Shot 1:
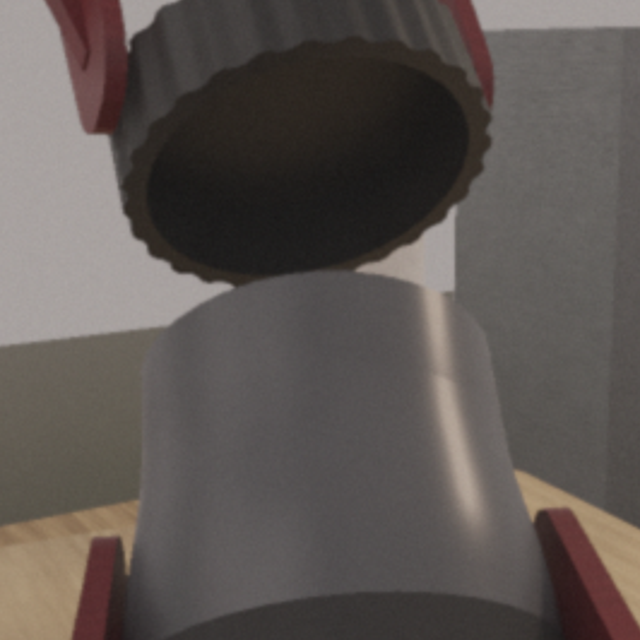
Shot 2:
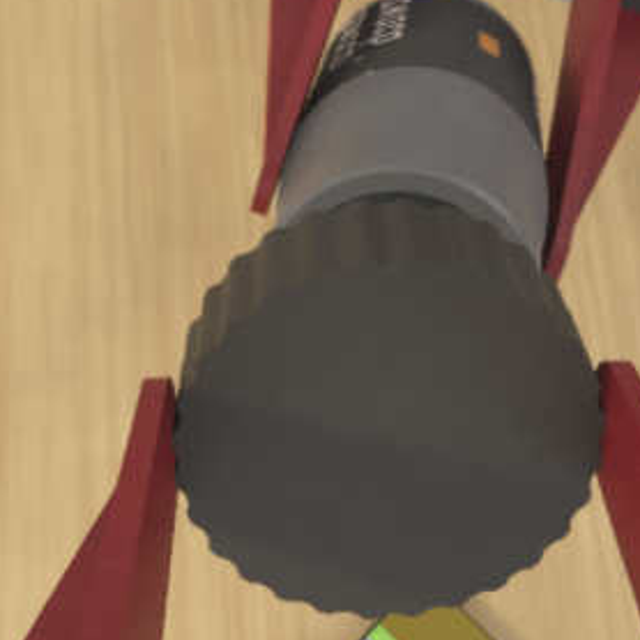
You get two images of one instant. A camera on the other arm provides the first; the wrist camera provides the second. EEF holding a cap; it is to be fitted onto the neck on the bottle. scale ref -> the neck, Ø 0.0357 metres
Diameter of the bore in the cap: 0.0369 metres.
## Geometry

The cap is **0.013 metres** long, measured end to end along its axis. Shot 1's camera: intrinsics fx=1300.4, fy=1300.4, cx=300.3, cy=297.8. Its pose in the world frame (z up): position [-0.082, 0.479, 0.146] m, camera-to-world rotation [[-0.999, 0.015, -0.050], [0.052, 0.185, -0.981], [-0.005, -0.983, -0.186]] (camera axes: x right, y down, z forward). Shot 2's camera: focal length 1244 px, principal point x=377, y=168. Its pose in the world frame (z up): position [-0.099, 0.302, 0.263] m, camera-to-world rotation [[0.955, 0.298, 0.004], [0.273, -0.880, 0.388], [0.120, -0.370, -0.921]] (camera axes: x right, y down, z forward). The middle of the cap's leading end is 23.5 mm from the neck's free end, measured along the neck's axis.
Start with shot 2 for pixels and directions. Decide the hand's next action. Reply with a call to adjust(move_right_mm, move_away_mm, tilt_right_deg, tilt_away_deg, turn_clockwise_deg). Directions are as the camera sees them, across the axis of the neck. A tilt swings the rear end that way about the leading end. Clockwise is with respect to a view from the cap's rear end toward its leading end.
adjust(0.7, 3.2, -9, 0, 0)
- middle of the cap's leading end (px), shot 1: x=310, y=176
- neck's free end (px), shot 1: x=315, y=370
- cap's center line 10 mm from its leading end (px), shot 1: x=290, y=111
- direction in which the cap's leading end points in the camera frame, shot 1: [0.22, 0.81, -0.54]
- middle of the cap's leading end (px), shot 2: x=381, y=377
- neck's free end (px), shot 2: x=399, y=298
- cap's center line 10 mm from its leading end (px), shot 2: x=388, y=434
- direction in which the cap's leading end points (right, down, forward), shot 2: [-0.07, -0.41, 0.91]
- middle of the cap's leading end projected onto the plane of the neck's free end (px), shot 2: x=397, y=274
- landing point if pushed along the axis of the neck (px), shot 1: x=328, y=353
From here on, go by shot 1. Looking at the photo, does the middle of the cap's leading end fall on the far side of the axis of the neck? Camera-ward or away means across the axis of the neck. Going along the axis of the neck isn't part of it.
no
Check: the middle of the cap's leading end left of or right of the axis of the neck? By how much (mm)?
right, 2 mm
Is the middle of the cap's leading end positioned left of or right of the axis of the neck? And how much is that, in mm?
right, 2 mm
